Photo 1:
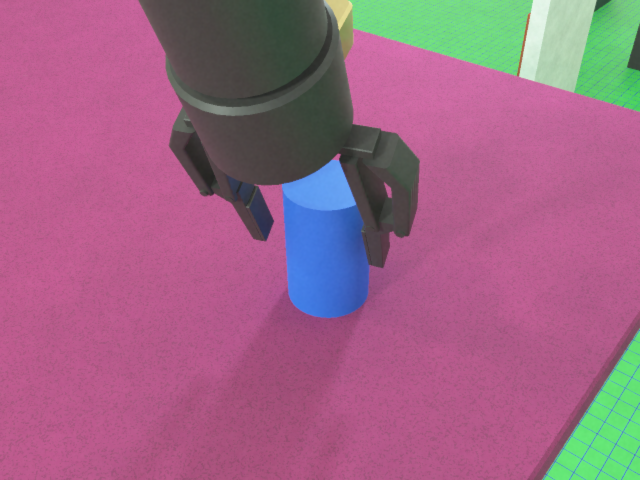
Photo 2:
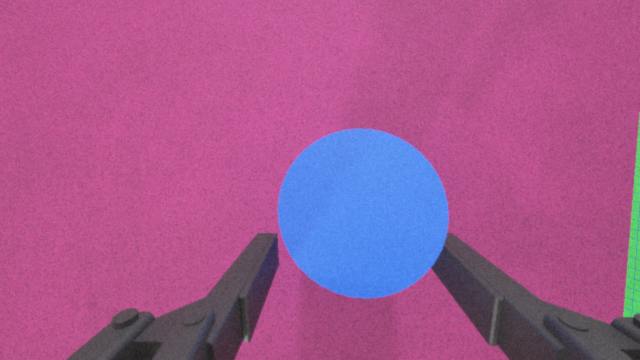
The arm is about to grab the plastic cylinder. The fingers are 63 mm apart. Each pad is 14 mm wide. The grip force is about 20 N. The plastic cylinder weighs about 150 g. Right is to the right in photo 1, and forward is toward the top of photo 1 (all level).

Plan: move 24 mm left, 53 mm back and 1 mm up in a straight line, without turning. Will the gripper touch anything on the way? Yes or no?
No
